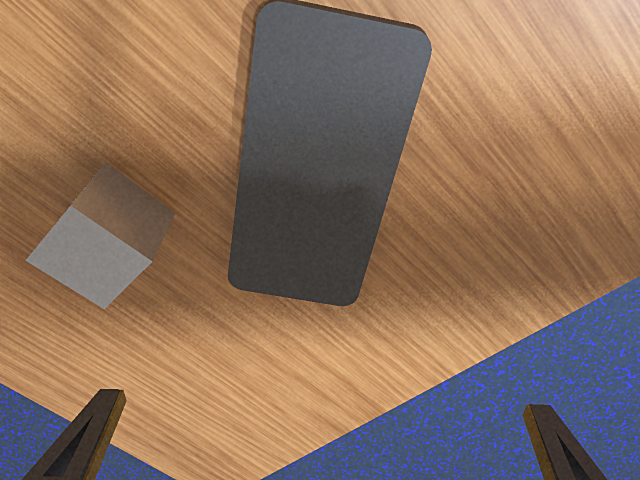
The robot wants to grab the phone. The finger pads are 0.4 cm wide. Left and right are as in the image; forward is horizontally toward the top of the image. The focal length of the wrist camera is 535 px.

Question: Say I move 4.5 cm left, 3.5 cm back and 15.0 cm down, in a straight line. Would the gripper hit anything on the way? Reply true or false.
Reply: true

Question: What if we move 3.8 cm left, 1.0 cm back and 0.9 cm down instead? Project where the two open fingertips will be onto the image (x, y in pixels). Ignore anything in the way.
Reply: (1, 387) and (358, 400)

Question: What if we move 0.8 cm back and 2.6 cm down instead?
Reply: (161, 338) and (491, 350)

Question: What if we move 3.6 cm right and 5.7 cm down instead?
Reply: (295, 254) and (588, 264)

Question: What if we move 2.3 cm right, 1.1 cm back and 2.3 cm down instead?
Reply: (239, 356) and (573, 368)

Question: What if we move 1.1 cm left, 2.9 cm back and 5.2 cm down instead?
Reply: (160, 330) and (431, 339)

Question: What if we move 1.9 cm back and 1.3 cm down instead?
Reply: (155, 402) and (495, 414)

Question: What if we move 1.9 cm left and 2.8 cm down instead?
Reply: (92, 312) and (427, 323)

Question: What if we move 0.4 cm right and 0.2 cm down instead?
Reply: (143, 390) and (538, 404)
